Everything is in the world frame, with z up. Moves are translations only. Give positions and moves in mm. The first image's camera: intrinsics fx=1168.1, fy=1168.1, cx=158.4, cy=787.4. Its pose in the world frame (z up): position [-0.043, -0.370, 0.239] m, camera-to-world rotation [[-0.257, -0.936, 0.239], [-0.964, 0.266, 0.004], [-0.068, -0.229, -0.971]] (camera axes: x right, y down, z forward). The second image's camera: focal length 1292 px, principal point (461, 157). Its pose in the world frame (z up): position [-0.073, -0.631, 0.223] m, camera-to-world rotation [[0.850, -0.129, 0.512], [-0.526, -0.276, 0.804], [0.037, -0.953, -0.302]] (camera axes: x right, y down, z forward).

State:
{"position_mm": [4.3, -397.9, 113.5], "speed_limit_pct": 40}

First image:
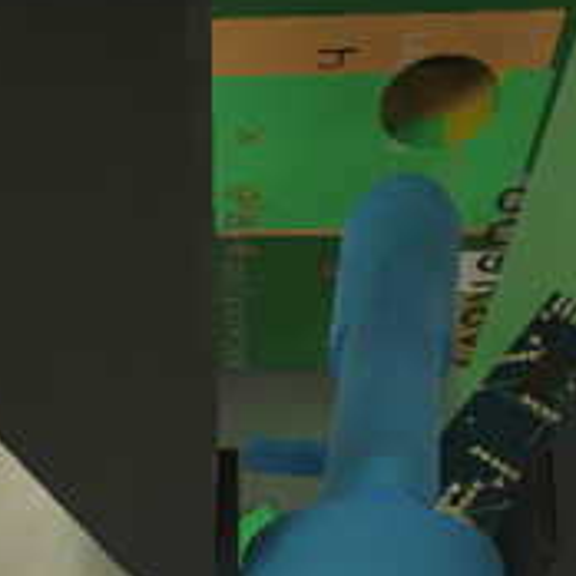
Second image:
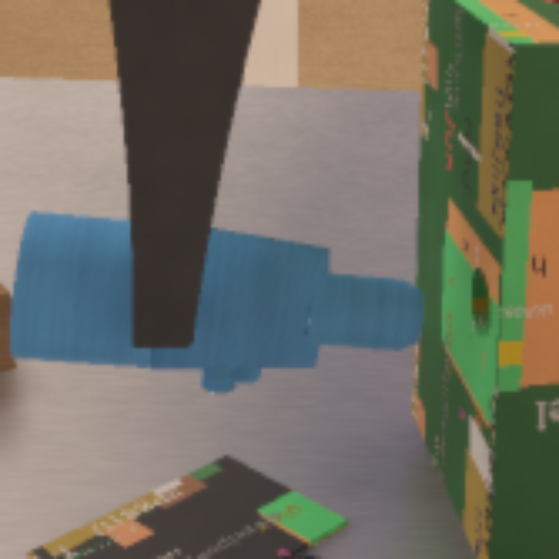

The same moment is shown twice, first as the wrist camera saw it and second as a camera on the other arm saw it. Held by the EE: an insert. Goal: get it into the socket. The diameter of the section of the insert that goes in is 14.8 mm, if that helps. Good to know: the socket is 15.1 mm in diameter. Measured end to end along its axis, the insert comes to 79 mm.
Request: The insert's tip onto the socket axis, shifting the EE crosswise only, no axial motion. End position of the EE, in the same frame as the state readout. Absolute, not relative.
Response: [3.2, -401.6, 117.3]
